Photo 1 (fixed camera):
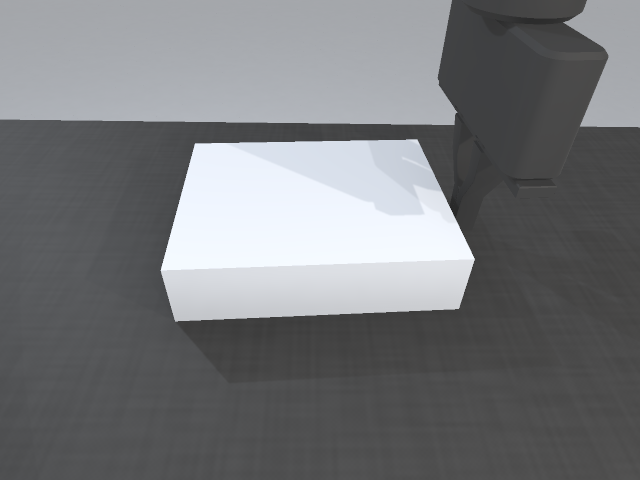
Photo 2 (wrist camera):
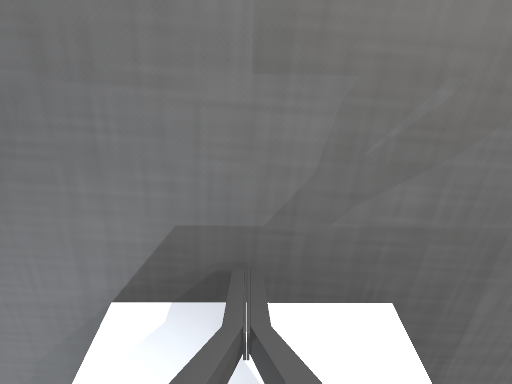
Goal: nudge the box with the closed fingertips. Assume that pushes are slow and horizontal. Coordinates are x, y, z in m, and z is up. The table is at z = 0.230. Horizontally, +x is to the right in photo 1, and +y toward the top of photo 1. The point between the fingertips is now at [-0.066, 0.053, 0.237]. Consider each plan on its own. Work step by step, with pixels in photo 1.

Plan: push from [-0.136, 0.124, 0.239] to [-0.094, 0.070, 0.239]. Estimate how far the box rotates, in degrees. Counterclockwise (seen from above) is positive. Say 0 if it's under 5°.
Center of mass: [313, 217]
Path: [340, 159] to [409, 204]
Looking along the push, its line passes 0.064 m left of the center of mass.
Pushing on the left turns it clockwise.
Answer: -26

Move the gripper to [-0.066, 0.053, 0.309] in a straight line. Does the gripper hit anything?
Path of the gripper's tip: [459, 225] to [489, 114]
Height above the table: 0.007 m to 0.079 m
Nothing is in the way.
Answer: No.
